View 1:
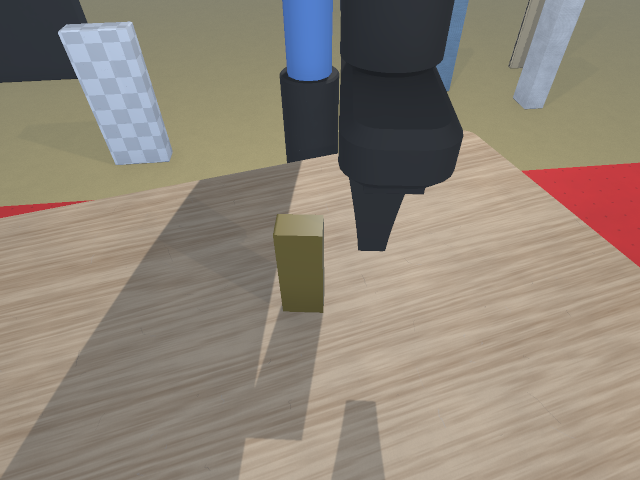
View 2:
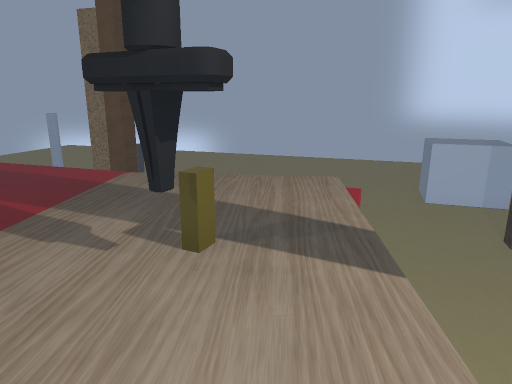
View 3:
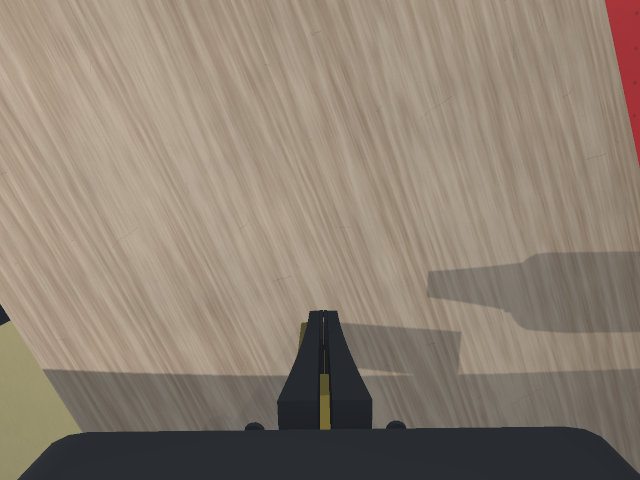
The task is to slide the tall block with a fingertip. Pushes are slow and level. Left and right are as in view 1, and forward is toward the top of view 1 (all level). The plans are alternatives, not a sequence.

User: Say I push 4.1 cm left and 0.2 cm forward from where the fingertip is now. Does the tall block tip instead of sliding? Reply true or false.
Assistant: true

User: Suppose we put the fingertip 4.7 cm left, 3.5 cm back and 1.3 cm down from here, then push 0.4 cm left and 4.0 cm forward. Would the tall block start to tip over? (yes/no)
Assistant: yes

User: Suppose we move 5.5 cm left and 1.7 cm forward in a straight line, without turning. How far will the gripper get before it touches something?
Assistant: About 2.2 cm

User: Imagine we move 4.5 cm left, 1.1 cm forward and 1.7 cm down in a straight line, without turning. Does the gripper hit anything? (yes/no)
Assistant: yes
